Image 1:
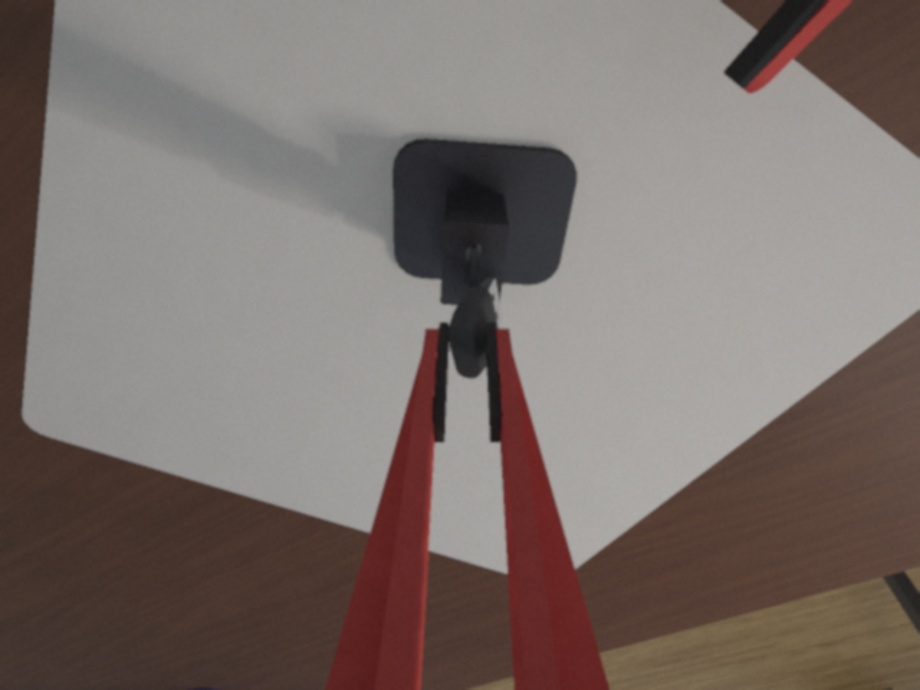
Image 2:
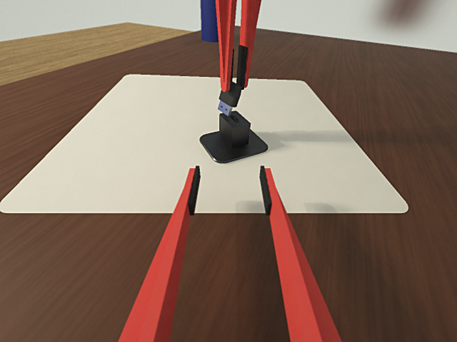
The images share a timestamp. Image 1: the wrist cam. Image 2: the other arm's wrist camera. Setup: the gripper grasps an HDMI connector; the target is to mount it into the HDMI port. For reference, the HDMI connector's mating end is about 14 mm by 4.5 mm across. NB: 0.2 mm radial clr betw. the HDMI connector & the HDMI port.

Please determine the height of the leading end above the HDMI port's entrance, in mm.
2.9

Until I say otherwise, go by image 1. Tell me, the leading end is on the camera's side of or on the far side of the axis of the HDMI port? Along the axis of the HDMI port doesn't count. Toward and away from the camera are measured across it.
Far side

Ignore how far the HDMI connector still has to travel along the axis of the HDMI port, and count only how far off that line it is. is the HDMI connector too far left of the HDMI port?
no

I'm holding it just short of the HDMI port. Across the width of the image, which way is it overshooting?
To the right.

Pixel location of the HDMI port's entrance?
x=473, y=266

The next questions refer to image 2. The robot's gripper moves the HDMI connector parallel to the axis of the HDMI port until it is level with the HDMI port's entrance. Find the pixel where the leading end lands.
x=224, y=115

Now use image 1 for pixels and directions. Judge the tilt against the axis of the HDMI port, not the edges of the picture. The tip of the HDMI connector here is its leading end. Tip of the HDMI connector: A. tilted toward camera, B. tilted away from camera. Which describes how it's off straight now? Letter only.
B

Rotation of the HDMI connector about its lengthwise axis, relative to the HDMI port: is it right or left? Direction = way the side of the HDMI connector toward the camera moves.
Left

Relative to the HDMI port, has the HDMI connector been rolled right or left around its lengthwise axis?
Left

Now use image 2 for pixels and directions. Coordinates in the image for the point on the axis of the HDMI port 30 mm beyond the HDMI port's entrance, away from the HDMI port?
x=237, y=84

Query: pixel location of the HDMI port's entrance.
x=234, y=118

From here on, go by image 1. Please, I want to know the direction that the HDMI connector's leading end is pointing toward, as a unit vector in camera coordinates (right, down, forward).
[0.31, -0.56, 0.77]

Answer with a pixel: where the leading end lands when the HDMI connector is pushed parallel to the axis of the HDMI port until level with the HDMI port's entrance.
x=491, y=293

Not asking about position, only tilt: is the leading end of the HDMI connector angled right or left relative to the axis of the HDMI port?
Right

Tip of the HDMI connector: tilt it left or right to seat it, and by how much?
Left by 18°

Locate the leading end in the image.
x=491, y=298

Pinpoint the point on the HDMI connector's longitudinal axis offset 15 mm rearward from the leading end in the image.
x=477, y=327

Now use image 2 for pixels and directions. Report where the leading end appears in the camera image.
x=224, y=112

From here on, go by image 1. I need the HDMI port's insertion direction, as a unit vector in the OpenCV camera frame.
[0.00, -0.60, 0.80]

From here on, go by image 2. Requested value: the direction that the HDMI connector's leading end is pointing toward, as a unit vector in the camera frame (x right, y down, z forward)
[-0.31, 0.81, 0.50]
